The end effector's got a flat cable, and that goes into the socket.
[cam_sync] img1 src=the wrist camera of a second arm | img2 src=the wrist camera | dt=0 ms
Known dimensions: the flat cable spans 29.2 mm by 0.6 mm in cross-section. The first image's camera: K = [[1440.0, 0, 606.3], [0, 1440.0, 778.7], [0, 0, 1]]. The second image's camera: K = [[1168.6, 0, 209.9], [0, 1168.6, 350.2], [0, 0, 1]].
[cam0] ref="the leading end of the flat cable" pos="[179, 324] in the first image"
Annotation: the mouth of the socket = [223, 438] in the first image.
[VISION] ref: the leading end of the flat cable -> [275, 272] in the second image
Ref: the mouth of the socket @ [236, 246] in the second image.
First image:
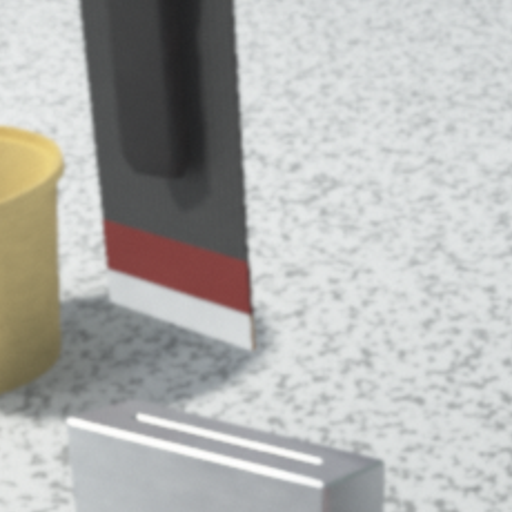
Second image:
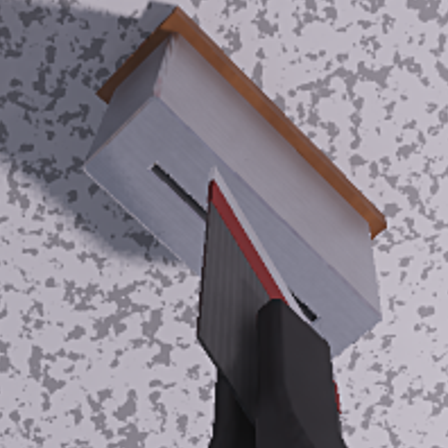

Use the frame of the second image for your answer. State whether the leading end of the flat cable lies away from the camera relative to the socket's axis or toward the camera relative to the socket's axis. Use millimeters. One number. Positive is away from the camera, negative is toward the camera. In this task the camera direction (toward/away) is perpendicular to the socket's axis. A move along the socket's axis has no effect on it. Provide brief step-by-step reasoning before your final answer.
The second image: leading end at [275, 272], socket at [236, 246]
The first image: leading end at [179, 324], socket at [223, 438]
Let g be the gap along the axis, d the offset away from the second image's camera, and s the offset to the right in the second image
s ≈ 4.9 mm
In the second image it looks 2.6 mm out along the axis: 0.42 g + 0.91 d - 0.04 s = 2.6
In the first image it looks 13.6 mm out along the axis: 0.96 g + 0.29 d - 0.02 s = 13.6
Solving: g = 15.5 mm, d = -4.1 mm
Answer: -4.1

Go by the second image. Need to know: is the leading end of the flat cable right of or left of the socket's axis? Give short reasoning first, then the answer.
Leading end at [275, 272], socket at [236, 246]
Gap along the axis ≈ 15.6 mm
Pushed straight in, it lands at [277, 218]
Its miss has a component of 38.7 px right
Scale that way ≈ 7.89 px/mm
Offset = 38.7 / 7.89 = 4.9 mm
Answer: right

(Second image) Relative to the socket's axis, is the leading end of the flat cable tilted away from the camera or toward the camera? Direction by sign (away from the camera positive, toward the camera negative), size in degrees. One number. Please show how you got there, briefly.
If it were straight, the flat cable would be seen about 26° from end-on
It's seen about 25° from end-on
Its tail end leans 26 - 25 = 1° toward the camera, so its leading end points away from the camera
Answer: 1

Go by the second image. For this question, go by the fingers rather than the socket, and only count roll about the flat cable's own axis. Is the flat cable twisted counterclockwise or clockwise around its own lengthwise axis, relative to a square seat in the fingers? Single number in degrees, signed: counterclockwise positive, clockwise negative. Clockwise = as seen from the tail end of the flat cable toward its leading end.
-15

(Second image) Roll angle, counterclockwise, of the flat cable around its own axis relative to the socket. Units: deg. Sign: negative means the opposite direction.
-15

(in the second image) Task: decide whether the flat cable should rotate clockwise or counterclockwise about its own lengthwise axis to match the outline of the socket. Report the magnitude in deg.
counterclockwise, 15°
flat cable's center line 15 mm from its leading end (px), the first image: [168, 194]
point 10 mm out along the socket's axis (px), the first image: [220, 362]
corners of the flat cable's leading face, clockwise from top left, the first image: [112, 302], [117, 301], [252, 348], [248, 349]
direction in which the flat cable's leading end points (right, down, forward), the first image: [-0.07, 0.86, 0.51]
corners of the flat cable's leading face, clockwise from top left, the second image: [213, 173], [217, 170], [333, 364], [328, 366]
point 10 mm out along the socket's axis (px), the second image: [233, 281]
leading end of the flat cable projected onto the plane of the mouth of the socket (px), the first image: [187, 448]
